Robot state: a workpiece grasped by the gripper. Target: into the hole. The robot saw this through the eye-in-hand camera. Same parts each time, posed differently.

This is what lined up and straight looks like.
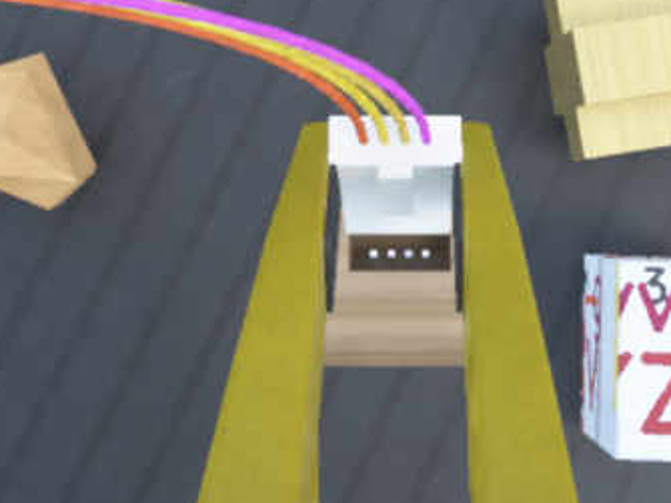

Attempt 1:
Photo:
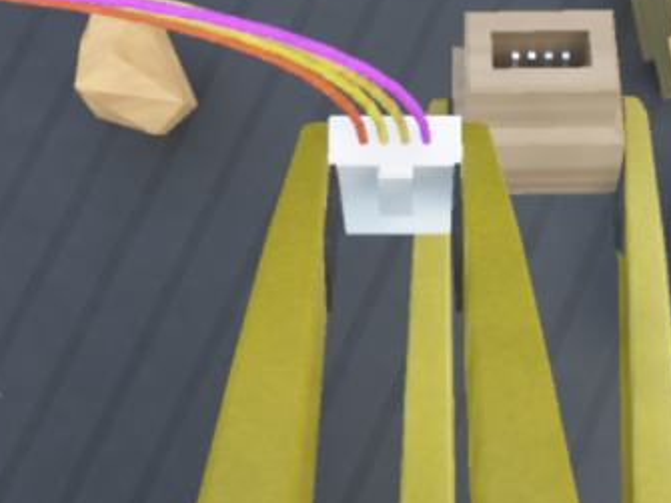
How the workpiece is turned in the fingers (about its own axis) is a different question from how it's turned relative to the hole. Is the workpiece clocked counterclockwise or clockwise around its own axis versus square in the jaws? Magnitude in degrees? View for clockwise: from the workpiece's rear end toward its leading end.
0 degrees
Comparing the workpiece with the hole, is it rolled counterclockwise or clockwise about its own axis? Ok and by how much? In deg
0 degrees
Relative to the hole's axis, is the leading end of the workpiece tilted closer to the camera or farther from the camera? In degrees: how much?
5 degrees farther
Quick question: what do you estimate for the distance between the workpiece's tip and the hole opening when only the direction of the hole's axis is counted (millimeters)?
4.7

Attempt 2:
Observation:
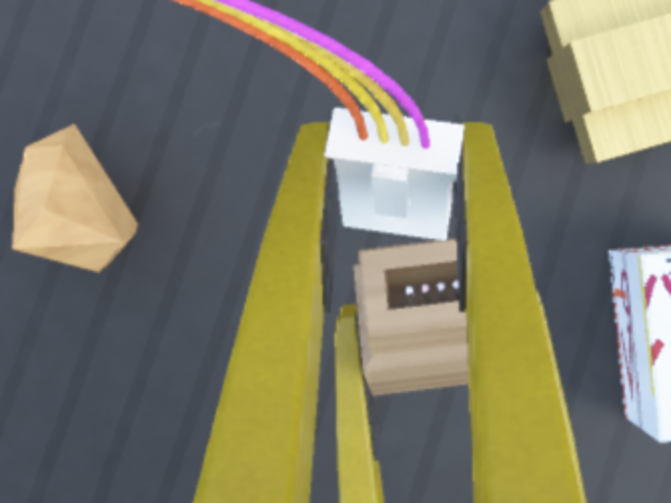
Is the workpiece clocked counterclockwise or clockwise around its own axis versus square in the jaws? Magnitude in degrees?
9 degrees clockwise
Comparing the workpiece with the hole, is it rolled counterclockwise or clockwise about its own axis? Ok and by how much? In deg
15 degrees clockwise
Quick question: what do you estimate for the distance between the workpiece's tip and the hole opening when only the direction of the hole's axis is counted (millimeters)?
28.4

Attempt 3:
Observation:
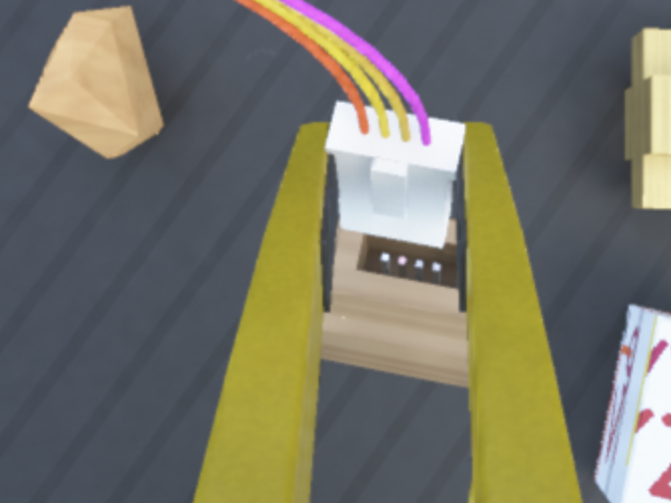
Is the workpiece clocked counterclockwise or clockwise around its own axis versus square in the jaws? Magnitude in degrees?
11 degrees clockwise
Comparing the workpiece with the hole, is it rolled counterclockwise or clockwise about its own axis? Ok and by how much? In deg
0 degrees
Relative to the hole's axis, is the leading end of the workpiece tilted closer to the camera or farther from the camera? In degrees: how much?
2 degrees closer
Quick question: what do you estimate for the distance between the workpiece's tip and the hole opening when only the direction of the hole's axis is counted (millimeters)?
11.6
